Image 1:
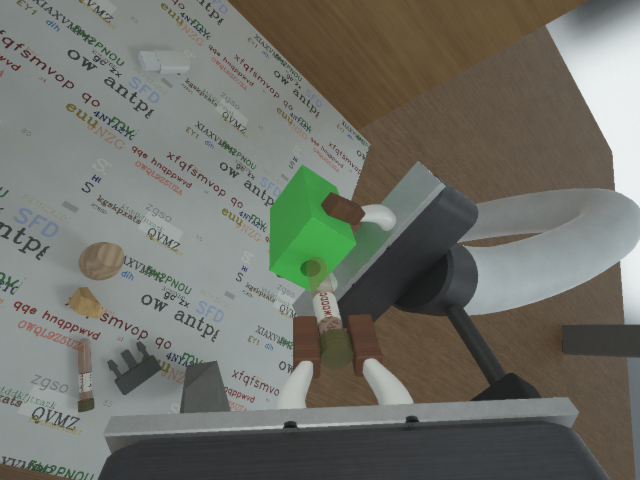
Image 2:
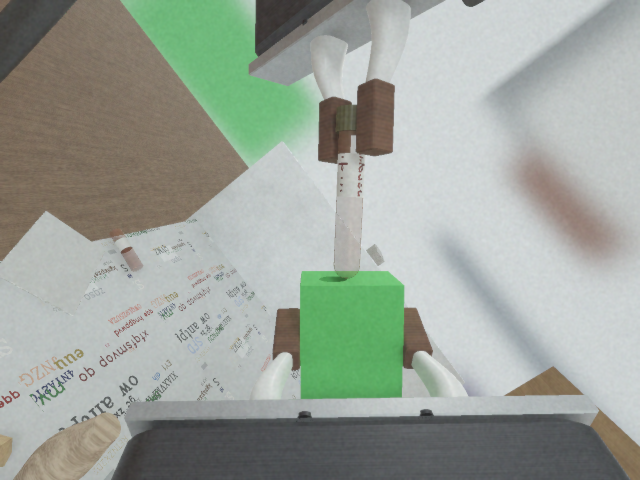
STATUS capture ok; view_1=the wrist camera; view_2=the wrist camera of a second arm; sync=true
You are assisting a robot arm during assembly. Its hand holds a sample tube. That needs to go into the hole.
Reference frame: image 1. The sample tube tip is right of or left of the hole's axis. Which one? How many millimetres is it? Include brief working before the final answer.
Tip at x=315, y=261, hole at x=310, y=268
Gap along the axis ≈ 0.2 mm
Pushed straight in, it lands at x=315, y=261
Its miss has a component of 5.6 px right
Scale that way ≈ 1.91 px/mm
Offset = 5.6 / 1.91 = 2.9 mm
Answer: Right, 2.9 mm
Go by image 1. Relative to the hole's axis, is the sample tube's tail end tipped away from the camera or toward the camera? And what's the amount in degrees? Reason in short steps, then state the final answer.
If it were straight, the sample tube would be seen about 36° from end-on
It's seen about 35° from end-on
Its tail end leans 36 - 35 = 1° toward the camera, so its tip points away from the camera
Answer: Toward, 1°
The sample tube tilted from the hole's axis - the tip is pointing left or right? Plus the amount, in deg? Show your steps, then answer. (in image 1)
Tip at x=315, y=261
50 mm back along its center line: x=330, y=329
If it were straight, that would be at x=326, y=331
The difference has a component of 4.5 px right
At about 2.45 px/mm, that's 4.5 / 2.45 = 1.8 mm
Its tail end leans asin(1.8 / 50) = 2° that way, so its tip points left
Answer: Left, 2°
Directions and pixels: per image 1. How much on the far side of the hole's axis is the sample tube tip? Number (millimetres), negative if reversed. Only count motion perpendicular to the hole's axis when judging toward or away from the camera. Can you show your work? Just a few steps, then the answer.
Image 1: tip at x=315, y=261, hole at x=310, y=268
Image 2: tip at x=346, y=278, hole at x=333, y=279
Let g be the gap along the axis, d the offset away from image 1's camera, and s the offset to the right in image 1
s ≈ 3.0 mm
In image 1 it looks -3.4 mm out along the axis: 0.6 g + 0.8 d - 0.01 s = -3.4
In image 2 it looks 0.4 mm out along the axis: 0.98 g - 0.15 d - 0.14 s = 0.4
Solving: g = 0.2 mm, d = -4.3 mm
Answer: -4.3
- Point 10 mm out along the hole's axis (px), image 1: x=312, y=280
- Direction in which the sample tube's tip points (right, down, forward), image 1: [-0.14, -0.51, 0.85]
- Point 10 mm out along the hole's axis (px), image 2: x=333, y=253
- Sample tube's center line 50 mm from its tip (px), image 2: x=351, y=148
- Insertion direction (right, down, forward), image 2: [0.00, 0.99, 0.10]
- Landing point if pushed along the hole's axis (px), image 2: x=346, y=278
